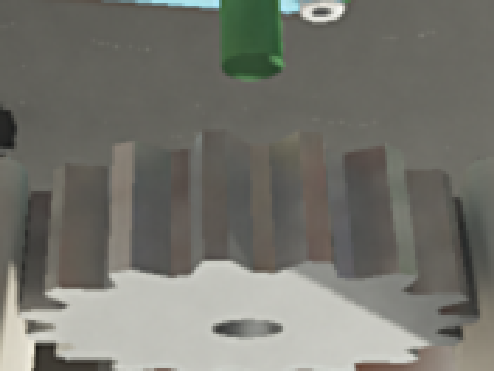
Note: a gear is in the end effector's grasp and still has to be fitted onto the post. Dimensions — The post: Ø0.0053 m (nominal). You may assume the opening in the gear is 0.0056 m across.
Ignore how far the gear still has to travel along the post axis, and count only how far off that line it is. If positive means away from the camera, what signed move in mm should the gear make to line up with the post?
-5.4 mm
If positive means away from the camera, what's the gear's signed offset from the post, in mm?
+5.4 mm
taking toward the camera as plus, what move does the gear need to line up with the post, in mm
+5.4 mm
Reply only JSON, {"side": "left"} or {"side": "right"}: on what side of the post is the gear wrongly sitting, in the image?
{"side": "left"}
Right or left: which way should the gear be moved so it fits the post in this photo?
right
